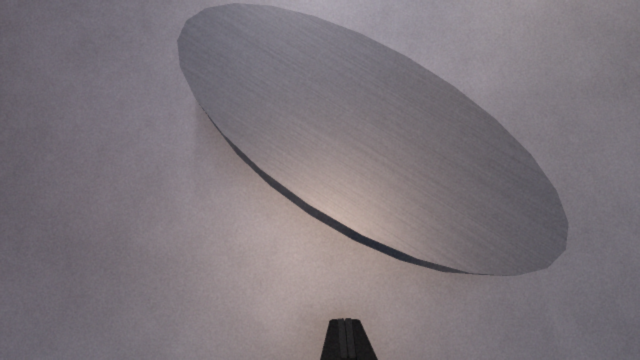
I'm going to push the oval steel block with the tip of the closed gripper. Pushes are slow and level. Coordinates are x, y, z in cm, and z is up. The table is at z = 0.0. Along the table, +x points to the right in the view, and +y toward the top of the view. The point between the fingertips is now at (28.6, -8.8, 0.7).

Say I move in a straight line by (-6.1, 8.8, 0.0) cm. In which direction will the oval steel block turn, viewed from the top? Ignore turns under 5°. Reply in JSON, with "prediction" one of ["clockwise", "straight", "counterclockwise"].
{"prediction": "straight"}
